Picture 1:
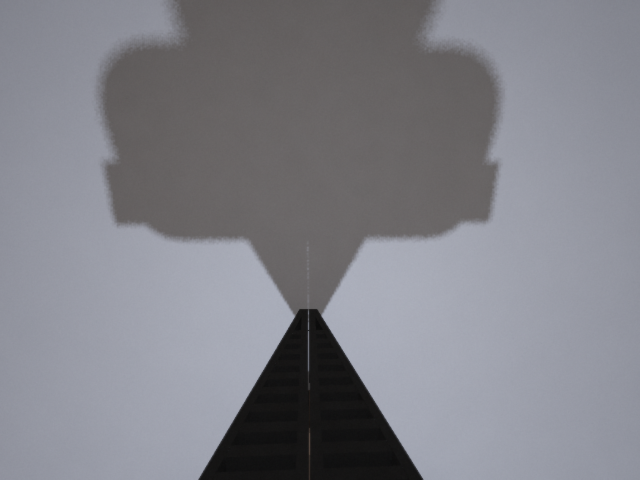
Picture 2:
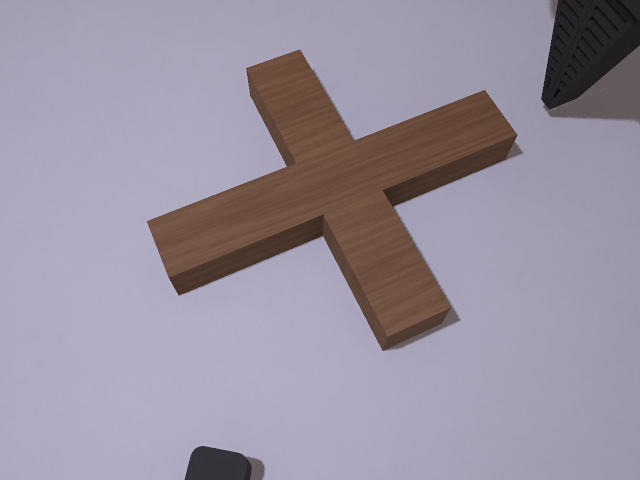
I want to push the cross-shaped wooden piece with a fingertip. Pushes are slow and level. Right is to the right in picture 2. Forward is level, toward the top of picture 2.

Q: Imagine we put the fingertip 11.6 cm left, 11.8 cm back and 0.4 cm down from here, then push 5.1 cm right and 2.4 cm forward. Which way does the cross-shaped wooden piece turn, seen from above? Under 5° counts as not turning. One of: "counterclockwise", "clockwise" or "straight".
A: counterclockwise
